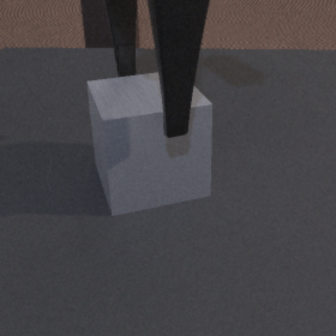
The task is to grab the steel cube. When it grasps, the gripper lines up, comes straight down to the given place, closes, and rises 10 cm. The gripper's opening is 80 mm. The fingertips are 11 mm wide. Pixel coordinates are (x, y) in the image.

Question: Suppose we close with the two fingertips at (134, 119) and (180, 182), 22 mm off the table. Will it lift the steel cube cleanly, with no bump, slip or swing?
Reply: Yes
